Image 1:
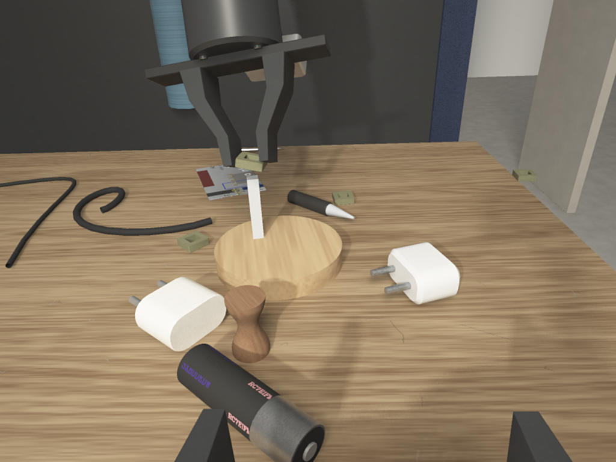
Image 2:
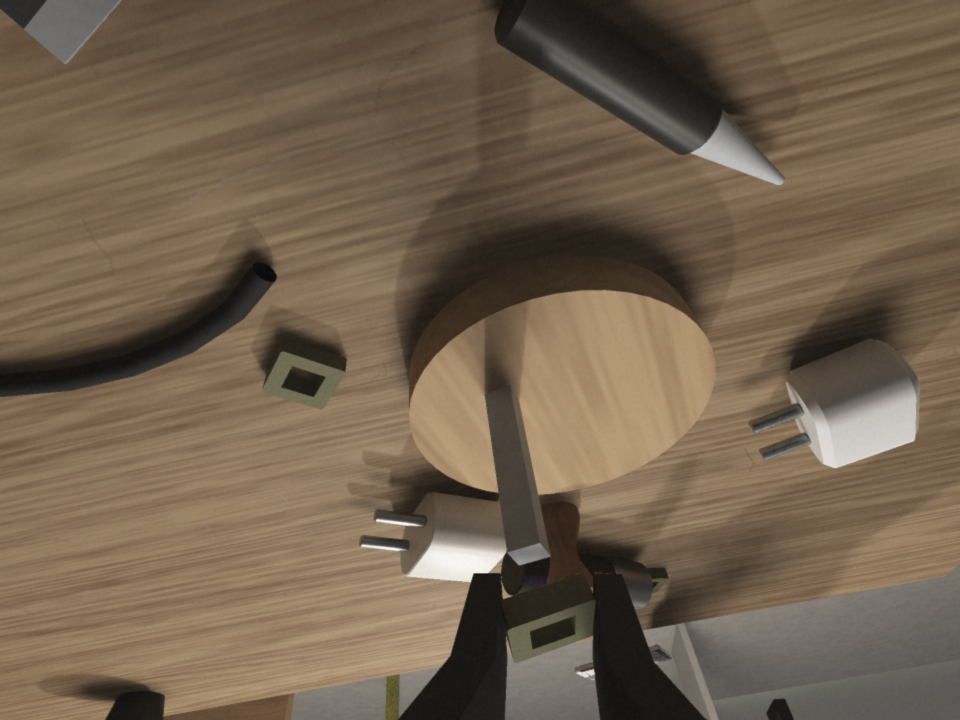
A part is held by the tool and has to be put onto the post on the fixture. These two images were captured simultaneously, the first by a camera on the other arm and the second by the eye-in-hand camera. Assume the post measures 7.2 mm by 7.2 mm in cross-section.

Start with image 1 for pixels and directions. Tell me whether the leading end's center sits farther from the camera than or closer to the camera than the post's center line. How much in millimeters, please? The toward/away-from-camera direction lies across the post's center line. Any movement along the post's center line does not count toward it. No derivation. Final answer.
closer, 3.2 mm

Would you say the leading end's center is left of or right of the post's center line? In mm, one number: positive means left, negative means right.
-0.3

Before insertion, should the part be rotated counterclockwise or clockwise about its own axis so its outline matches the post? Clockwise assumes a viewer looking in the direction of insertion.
counterclockwise

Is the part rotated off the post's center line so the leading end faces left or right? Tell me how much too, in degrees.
left, 10.8°

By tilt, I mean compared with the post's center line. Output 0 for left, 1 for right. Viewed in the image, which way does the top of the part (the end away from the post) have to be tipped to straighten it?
0

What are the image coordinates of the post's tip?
(252, 177)

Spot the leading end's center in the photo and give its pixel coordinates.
(251, 165)

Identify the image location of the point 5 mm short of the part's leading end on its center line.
(252, 158)

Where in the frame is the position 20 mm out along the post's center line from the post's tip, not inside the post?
(249, 147)

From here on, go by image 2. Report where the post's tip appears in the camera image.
(529, 554)

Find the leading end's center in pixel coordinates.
(543, 604)

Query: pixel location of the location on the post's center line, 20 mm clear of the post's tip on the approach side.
(547, 661)

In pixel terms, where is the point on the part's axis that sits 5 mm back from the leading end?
(552, 629)

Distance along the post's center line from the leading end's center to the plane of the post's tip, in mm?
9.2 mm

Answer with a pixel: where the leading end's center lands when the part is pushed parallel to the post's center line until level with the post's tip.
(535, 560)

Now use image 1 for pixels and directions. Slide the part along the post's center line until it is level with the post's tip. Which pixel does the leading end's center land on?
(252, 179)

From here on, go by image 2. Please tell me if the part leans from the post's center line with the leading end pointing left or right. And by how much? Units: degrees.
left, 10.4°

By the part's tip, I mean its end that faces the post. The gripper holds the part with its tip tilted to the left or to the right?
The tip is tilted to the left.
